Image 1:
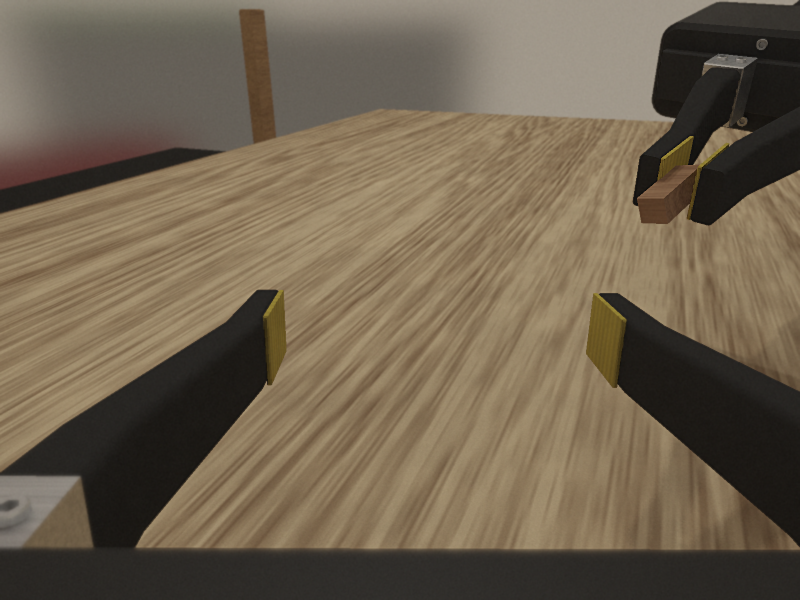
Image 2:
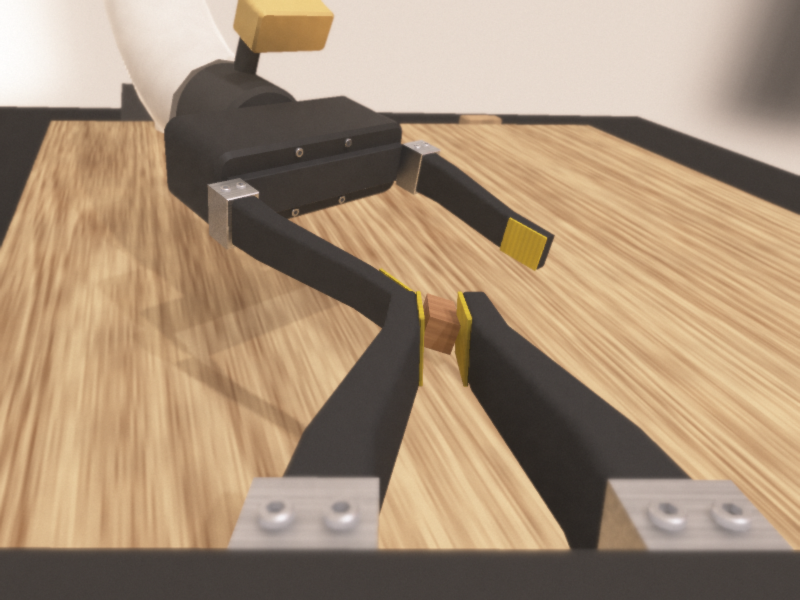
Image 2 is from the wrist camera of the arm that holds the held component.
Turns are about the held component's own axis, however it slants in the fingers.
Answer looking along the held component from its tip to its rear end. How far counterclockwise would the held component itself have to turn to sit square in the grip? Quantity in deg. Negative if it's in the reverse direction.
-17

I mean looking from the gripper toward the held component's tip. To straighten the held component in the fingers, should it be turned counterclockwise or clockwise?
Counterclockwise

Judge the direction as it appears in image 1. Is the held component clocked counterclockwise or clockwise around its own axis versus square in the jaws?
Counterclockwise

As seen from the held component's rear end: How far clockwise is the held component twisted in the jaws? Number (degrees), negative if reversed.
+17
